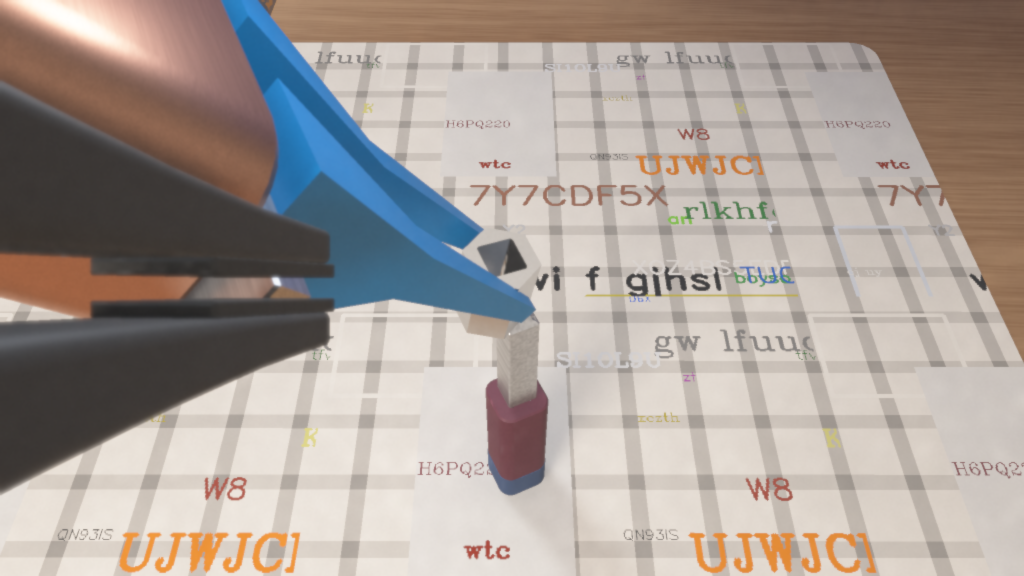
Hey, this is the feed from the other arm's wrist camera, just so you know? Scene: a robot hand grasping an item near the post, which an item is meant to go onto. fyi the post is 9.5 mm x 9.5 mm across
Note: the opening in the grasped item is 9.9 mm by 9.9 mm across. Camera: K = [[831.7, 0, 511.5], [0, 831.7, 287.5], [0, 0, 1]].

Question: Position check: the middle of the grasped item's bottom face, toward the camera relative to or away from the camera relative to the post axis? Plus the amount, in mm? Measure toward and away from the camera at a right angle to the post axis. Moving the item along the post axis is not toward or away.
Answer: toward, 2 mm
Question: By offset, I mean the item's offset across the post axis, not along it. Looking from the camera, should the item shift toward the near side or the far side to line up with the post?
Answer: Far side
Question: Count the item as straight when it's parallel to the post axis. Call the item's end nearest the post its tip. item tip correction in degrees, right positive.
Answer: 9
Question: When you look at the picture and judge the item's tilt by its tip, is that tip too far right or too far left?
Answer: The tip is too far left.
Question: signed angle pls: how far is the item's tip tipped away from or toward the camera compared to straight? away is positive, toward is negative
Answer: +4°
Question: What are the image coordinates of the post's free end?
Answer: [517, 313]
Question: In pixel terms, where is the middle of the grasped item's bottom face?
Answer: [488, 309]
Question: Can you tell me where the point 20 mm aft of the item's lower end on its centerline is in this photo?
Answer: [500, 265]
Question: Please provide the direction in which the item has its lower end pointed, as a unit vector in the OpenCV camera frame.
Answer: [-0.16, 0.57, 0.80]
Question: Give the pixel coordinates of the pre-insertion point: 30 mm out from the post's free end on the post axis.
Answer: [518, 238]
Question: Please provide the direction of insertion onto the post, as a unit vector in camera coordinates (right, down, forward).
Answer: [0.00, 0.64, 0.77]
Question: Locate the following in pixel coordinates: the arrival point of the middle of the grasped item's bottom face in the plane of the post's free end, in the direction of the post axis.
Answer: [489, 320]
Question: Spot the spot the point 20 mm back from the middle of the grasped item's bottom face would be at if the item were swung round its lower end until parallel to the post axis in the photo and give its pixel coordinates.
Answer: [487, 260]
